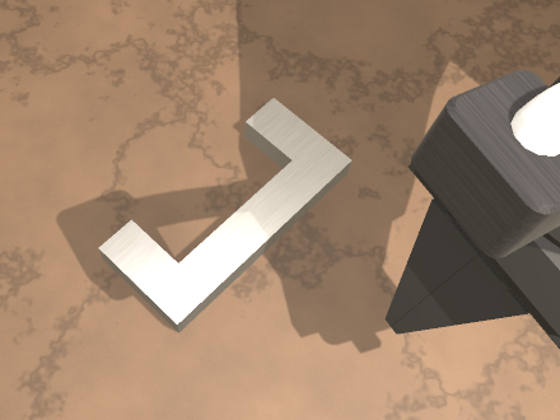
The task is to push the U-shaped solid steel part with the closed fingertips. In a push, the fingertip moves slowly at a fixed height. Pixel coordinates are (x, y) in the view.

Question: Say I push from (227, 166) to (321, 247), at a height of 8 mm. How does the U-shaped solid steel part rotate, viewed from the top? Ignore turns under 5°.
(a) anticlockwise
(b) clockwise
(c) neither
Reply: b
